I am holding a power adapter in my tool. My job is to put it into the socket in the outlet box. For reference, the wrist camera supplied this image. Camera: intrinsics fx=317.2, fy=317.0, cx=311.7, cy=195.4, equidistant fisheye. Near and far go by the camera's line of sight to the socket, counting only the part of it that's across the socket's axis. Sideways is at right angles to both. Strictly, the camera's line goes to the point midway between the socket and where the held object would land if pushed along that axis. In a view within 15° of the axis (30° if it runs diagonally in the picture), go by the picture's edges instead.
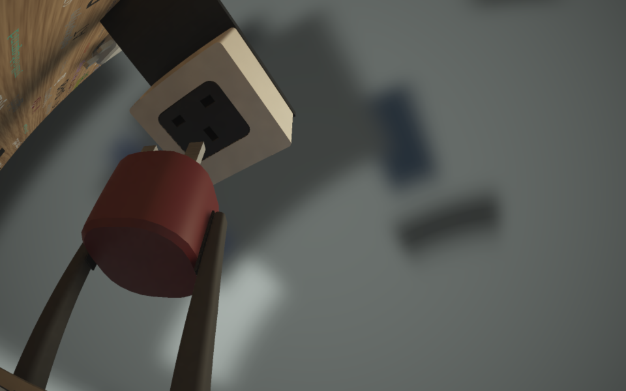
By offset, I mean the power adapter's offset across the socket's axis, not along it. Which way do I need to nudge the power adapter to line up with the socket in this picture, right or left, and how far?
Right, 1 mm
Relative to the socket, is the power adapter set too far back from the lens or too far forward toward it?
Too far forward toward the lens, 3 mm.
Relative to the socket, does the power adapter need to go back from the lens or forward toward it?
Back from the lens, 3 mm.
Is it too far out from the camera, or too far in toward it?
Too far in toward the camera, 3 mm.
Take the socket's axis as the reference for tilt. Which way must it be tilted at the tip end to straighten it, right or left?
right
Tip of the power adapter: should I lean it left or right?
Right.
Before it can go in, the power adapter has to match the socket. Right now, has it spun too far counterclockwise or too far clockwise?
clockwise
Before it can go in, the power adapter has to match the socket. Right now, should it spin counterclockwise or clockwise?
counterclockwise
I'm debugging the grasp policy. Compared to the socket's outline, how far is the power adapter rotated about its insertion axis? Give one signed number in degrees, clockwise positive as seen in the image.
29°
